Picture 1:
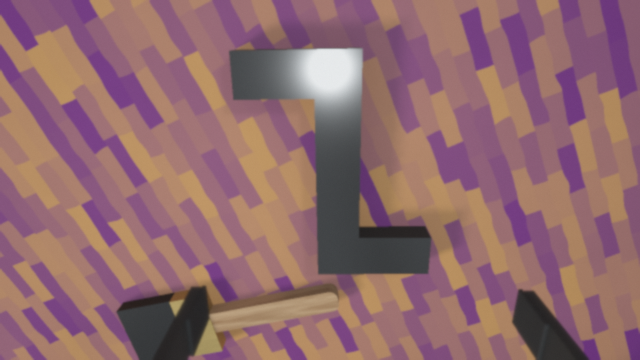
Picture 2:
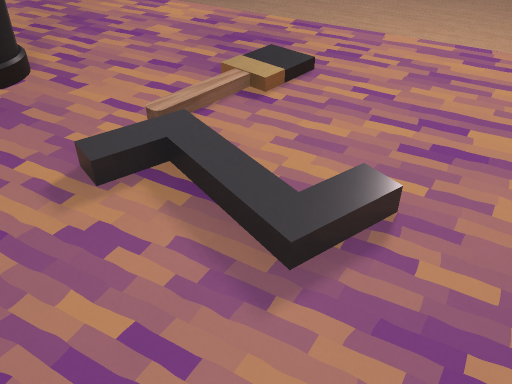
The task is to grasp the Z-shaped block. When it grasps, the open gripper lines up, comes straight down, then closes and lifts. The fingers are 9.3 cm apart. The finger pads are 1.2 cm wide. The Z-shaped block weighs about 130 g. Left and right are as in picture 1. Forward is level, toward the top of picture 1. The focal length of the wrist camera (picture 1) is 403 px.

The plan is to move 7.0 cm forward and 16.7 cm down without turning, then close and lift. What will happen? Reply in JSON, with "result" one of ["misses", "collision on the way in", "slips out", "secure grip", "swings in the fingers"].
{"result": "collision on the way in"}

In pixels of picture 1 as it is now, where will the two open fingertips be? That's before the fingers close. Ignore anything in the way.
(270, 46) and (416, 46)

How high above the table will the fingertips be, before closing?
0.3 cm

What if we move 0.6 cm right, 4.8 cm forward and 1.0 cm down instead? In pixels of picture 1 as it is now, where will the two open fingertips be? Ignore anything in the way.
(224, 141) and (549, 143)

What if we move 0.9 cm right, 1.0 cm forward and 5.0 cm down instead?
(260, 207) and (487, 209)

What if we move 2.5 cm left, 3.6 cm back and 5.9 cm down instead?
(197, 287) and (393, 289)

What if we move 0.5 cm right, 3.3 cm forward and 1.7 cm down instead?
(228, 181) and (523, 184)
